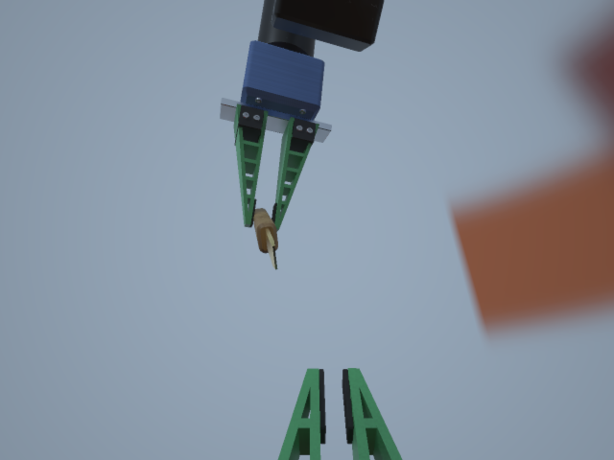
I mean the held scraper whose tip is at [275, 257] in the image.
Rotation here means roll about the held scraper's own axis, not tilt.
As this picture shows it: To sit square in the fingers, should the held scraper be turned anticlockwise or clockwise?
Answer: clockwise
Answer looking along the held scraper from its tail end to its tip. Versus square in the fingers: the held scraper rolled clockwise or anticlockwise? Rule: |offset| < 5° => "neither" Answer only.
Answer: clockwise
